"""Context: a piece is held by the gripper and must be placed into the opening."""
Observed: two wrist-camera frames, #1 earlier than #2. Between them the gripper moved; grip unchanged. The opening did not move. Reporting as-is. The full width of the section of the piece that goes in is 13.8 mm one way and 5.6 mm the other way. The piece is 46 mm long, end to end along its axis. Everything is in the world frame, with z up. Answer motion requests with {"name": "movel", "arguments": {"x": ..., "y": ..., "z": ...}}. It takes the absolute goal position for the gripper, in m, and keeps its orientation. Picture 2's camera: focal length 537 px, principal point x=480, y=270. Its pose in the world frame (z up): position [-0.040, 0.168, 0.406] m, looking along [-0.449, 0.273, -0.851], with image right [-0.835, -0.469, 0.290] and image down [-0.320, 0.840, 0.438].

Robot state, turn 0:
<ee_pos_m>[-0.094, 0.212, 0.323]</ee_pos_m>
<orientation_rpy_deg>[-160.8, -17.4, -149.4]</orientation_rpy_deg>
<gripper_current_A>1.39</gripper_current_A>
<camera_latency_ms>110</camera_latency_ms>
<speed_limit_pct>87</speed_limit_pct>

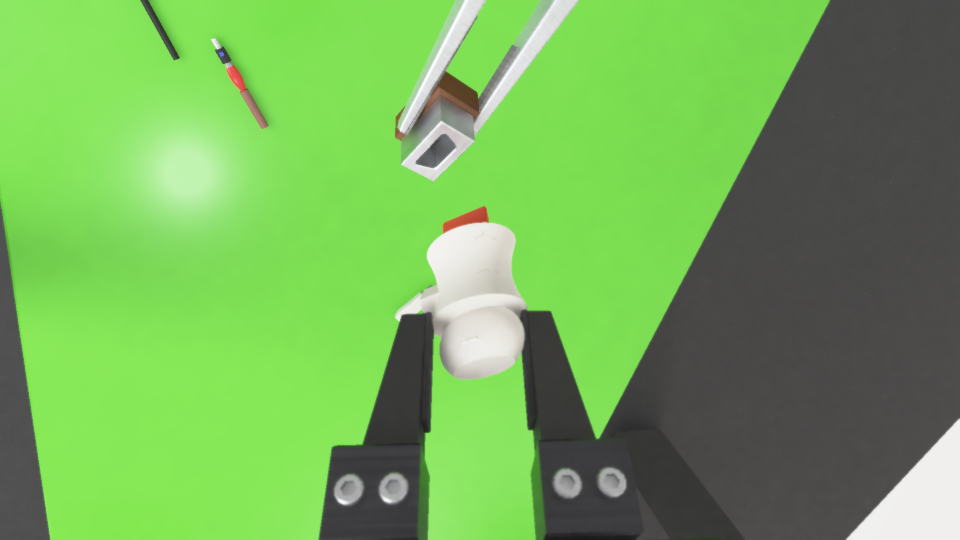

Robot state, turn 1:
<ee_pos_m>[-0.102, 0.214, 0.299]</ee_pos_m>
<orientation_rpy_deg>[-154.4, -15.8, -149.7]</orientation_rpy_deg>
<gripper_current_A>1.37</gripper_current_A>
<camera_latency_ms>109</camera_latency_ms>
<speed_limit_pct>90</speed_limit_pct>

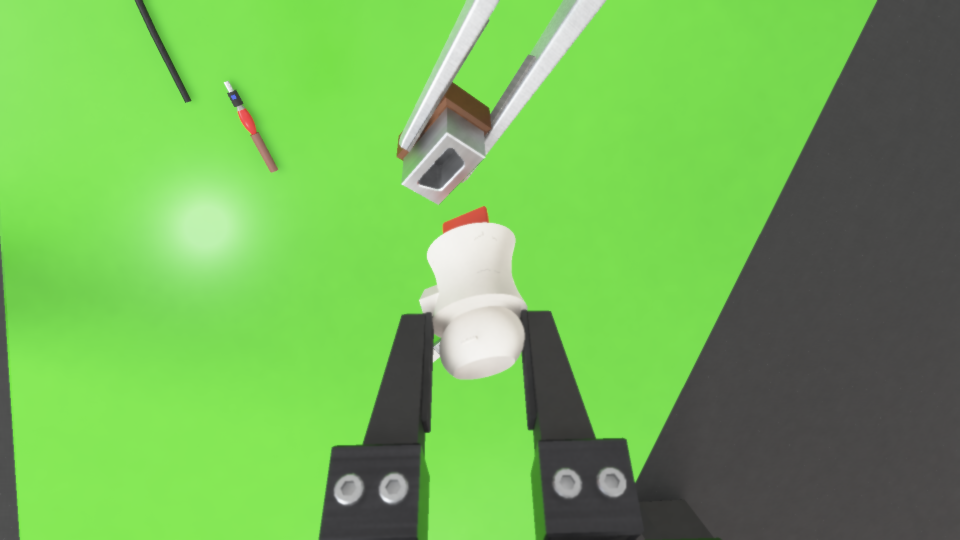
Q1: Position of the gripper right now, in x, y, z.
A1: [-0.102, 0.214, 0.299]
